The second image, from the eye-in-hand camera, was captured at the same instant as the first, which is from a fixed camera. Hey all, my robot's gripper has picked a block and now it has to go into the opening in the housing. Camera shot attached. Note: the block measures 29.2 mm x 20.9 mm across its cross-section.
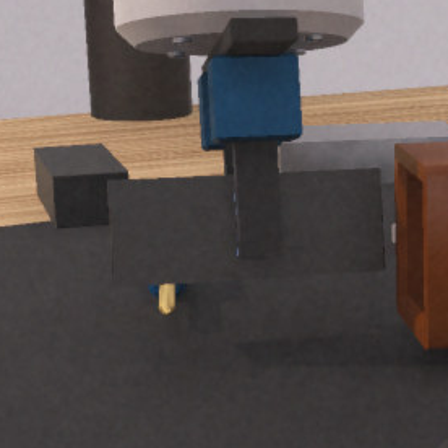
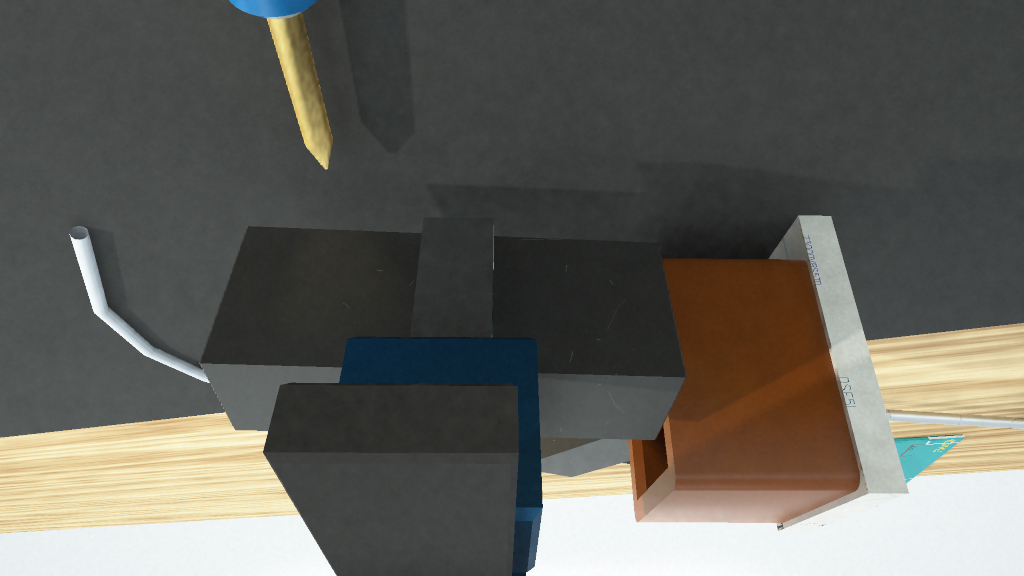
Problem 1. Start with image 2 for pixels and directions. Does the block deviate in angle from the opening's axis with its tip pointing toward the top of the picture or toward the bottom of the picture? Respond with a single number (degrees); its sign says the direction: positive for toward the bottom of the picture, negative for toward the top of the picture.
1

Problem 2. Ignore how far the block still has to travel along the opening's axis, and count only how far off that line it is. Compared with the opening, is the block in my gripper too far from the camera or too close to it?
It's too close to the camera.

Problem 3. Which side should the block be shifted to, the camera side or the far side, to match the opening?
The far side, 28.8 mm.

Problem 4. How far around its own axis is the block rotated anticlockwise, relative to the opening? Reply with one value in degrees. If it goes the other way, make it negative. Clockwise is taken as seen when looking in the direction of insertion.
12

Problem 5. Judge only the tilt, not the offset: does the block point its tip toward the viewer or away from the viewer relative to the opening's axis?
Away

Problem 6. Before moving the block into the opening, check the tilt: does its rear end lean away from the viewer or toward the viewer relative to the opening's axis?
Toward

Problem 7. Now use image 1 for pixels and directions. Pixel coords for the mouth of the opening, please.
(410, 243)

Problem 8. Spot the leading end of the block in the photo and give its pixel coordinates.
(378, 219)

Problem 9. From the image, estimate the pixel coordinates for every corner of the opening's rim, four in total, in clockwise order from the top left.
(399, 169), (421, 187), (422, 321), (400, 294)

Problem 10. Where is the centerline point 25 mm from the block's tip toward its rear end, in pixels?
(291, 223)

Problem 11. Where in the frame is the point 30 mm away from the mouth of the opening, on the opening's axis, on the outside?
(299, 250)

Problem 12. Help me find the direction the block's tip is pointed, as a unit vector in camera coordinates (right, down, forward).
[0.97, -0.06, 0.22]

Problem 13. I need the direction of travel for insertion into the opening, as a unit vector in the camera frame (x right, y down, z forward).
[0.96, -0.06, 0.27]

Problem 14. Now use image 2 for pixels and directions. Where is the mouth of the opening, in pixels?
(641, 394)

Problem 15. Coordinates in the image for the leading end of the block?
(658, 340)

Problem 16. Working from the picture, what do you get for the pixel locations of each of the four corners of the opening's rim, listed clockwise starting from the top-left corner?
(646, 294), (664, 459), (638, 489), (624, 345)

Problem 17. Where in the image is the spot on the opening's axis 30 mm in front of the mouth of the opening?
(507, 394)

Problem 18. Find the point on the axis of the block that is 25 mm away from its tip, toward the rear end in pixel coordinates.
(521, 335)

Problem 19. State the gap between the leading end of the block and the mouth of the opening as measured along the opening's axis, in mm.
2.9

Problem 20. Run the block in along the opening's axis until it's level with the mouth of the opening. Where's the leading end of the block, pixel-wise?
(674, 340)

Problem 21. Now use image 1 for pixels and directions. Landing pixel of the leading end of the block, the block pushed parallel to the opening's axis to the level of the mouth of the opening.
(388, 218)

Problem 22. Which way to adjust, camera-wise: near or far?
Near.
